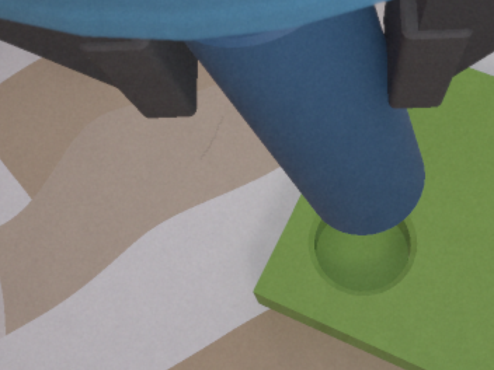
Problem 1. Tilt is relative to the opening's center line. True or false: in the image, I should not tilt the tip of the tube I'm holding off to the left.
False

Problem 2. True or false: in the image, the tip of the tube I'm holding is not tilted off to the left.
True
